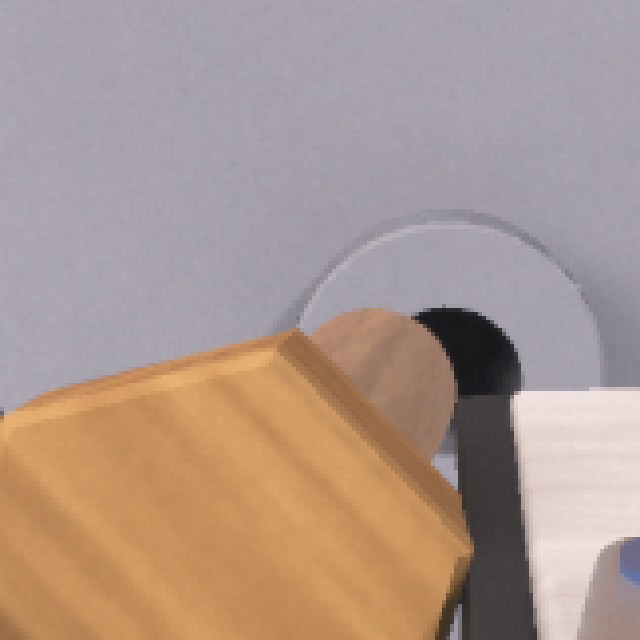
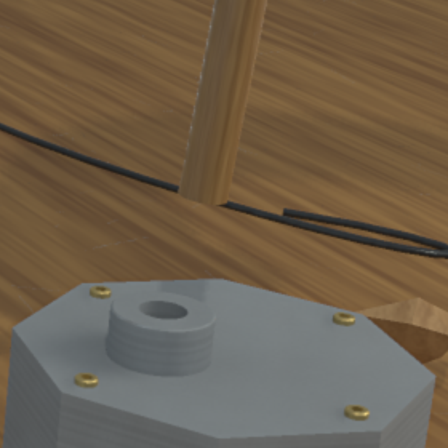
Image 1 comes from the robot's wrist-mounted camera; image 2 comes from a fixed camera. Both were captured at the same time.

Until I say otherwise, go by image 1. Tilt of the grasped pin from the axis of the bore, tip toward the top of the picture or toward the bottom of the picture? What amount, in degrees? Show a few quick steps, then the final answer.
Tip at [372, 391]
50 mm back along its center line: [286, 504]
If it were straight, that would be at [363, 541]
The difference has a component of 36.6 px toward the top of the picture
At about 20.8 px/mm, that's 36.6 / 20.8 = 1.8 mm
Its tail end leans asin(1.8 / 50) = 2° that way, so its tip points toward the bottom of the picture
Answer: 2° down
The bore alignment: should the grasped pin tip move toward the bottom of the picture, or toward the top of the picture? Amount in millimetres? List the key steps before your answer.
Tip at [372, 391], bore at [447, 381]
Gap along the axis ≈ 26.8 mm
Pushed straight in, it lands at [375, 338]
Its miss has a component of 43.0 px toward the top of the picture
Scale that way ≈ 13.78 px/mm
Offset = 43.0 / 13.78 = 3.1 mm
Answer: 3.1 mm down
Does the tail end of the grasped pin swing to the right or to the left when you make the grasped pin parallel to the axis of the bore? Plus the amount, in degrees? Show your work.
Tip at [372, 391]
50 mm back along its center line: [286, 504]
If it were straight, that would be at [363, 541]
The difference has a component of 76.9 px to the left
At about 21.11 px/mm, that's 76.9 / 21.11 = 3.6 mm
Its tail end leans asin(3.6 / 50) = 4° that way, so its tip points to the right
Answer: 4° right
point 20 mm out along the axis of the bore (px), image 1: [452, 424]
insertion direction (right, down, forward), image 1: [-0.01, -0.11, 0.99]
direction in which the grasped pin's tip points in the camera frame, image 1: [0.07, -0.08, 0.99]
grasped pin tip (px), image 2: [202, 196]
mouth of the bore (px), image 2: [163, 309]
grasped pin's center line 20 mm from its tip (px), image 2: [219, 108]
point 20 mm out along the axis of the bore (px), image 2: [172, 225]
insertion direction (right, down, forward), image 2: [-0.03, 0.95, 0.32]
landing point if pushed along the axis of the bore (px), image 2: [189, 310]
